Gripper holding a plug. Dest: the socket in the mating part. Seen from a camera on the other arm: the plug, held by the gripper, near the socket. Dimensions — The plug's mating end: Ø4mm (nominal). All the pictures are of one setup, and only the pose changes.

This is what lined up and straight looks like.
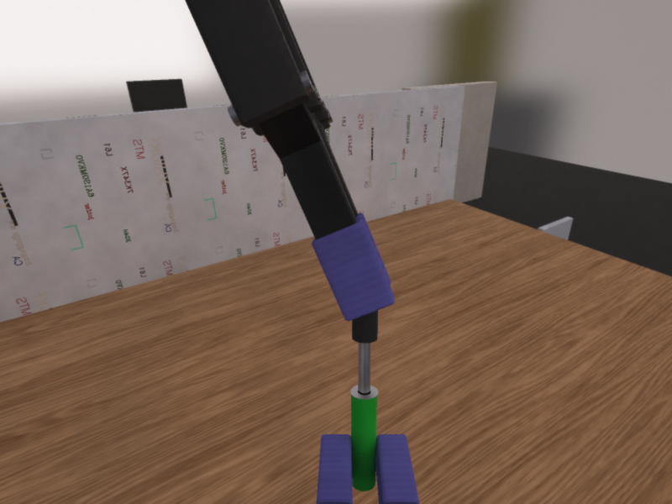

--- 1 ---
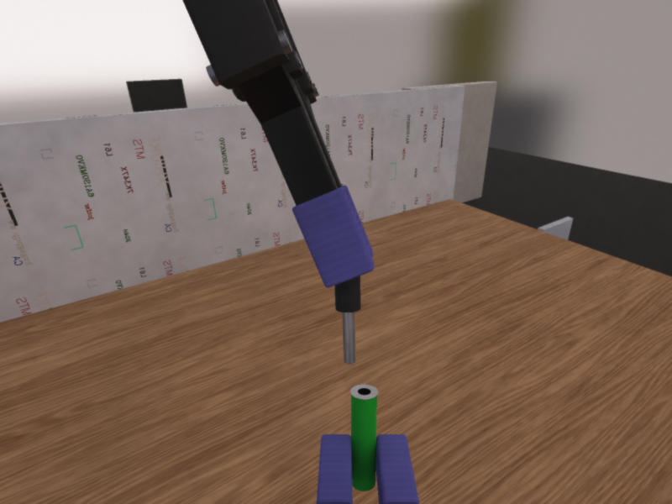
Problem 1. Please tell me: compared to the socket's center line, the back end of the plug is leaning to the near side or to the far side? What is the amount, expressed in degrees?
1 degree to the far side
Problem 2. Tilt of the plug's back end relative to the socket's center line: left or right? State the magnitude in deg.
2 degrees left
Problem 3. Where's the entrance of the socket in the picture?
(364, 391)
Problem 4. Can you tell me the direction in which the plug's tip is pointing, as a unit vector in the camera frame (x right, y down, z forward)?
[0.03, 0.98, 0.17]
